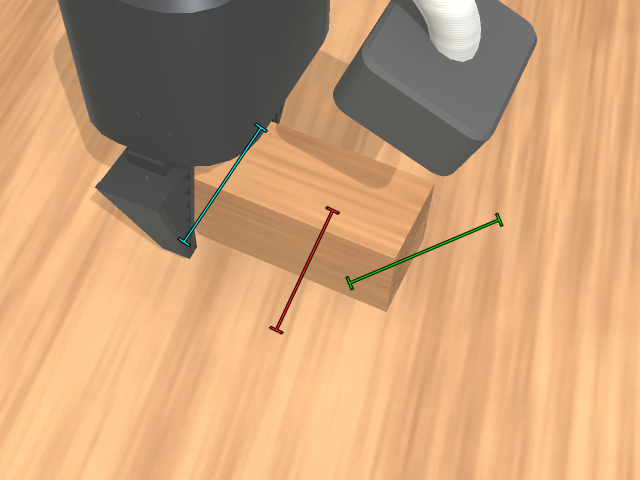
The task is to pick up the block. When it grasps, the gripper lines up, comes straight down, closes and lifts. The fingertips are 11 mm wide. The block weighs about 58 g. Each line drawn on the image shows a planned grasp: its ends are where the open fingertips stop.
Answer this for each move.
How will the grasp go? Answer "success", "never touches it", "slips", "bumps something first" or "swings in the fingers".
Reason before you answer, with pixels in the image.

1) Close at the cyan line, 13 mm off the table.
Open fingertips: (184, 241) and (260, 127)
Way in: clear.
The fingers overlap it by 21 mm from their tips.
Width at the pads: 36 mm
Once gripped, the pads press on it head-on.
Weight: about 58 g
Center of mass: (311, 209), 37 mm horizontally from the middle of where it's gripped
The pads can hold that.
Answer: success
